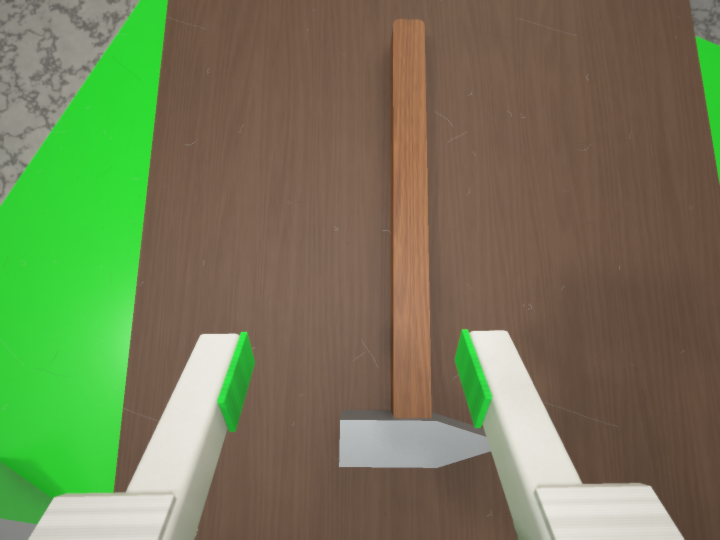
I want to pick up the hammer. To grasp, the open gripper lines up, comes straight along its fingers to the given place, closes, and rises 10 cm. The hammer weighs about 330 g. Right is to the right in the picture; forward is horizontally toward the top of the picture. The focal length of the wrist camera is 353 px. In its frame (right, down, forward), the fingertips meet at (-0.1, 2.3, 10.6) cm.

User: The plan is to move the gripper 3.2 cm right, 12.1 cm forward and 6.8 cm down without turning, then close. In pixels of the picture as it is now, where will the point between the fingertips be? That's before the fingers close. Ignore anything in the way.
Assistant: (413, 112)

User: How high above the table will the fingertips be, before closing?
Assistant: 4.0 cm

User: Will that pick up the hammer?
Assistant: No.

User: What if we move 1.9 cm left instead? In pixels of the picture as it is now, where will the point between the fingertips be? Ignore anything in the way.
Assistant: (291, 344)

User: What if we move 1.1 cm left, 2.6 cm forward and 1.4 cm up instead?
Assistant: (316, 250)

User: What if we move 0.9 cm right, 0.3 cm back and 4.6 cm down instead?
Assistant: (376, 348)

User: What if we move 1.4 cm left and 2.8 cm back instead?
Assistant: (305, 443)

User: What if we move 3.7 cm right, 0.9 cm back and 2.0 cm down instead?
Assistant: (458, 368)

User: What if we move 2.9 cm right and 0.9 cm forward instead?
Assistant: (449, 314)

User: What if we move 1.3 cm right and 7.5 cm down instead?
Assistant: (381, 338)
